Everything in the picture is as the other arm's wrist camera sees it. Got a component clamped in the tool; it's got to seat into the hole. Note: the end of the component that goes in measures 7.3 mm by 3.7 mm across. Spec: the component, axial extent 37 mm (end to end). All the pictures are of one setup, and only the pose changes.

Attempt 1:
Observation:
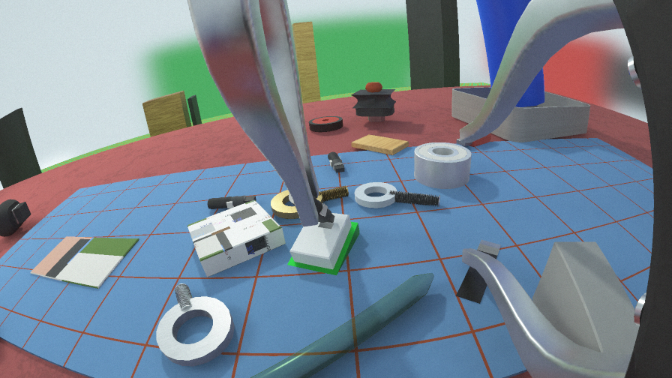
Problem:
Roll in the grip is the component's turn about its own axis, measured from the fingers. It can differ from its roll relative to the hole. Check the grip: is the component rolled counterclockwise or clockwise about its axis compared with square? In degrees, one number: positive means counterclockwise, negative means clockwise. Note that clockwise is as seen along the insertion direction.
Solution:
-25

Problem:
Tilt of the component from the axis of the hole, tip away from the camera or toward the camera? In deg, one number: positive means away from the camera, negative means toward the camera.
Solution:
25

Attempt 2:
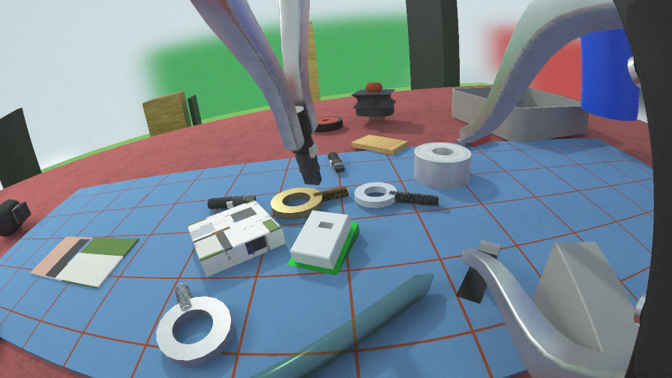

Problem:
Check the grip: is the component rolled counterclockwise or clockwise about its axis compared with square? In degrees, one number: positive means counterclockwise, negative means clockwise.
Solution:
0

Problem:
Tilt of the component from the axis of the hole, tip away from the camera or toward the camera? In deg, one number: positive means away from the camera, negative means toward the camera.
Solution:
0

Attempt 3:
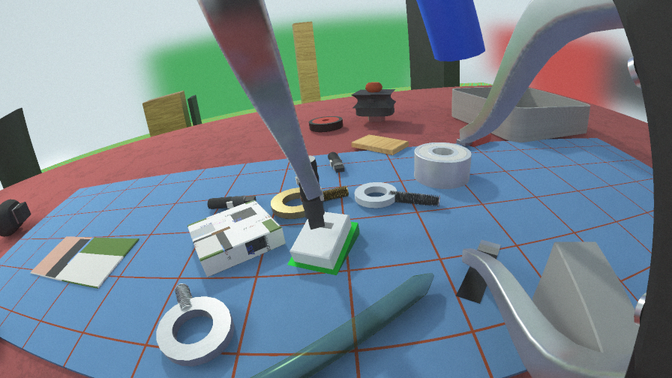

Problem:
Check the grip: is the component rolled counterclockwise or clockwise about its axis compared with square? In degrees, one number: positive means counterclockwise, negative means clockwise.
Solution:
-1

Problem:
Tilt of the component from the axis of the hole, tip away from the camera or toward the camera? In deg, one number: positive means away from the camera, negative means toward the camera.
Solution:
-5

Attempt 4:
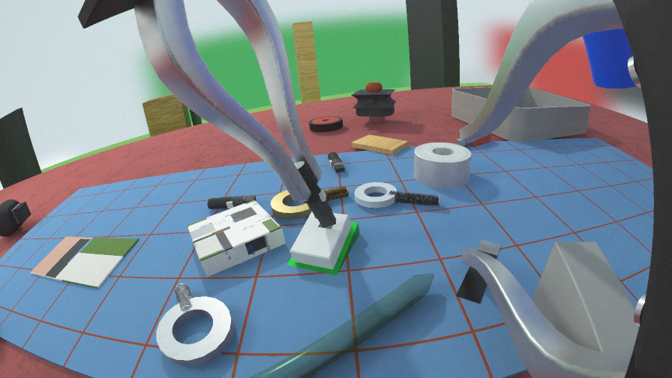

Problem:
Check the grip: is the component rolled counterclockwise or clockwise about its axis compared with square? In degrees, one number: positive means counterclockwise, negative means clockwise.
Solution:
19

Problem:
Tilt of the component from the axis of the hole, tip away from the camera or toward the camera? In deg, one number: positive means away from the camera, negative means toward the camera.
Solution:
-9

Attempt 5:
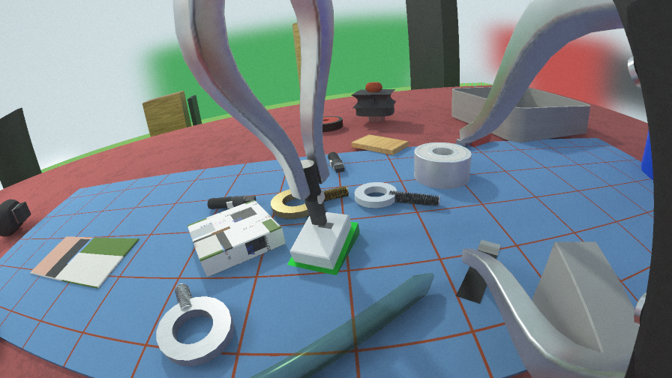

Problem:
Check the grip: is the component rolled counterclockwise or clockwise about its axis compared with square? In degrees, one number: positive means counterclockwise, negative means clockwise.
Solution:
19

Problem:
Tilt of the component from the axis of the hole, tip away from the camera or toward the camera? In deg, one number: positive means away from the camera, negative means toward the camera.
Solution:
-3

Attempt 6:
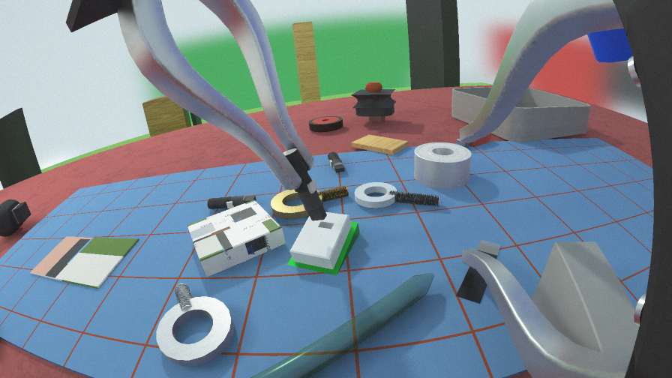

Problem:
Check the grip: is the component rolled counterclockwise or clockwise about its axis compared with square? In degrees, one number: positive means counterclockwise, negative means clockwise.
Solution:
1

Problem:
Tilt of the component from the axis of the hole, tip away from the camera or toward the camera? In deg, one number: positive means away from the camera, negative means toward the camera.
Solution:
-16

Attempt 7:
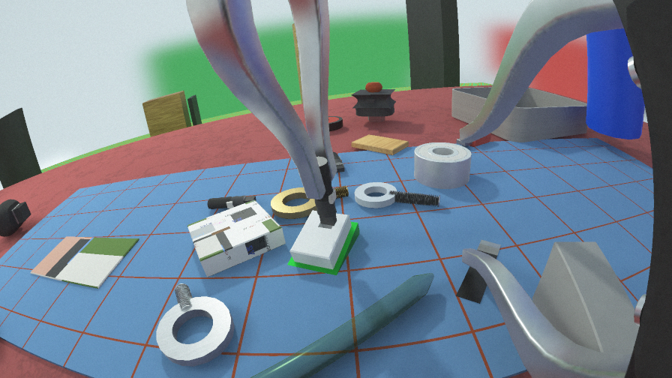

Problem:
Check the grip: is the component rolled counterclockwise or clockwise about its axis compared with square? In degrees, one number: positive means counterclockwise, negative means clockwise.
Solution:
0

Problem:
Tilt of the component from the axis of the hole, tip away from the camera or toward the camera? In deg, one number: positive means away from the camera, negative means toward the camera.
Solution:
1
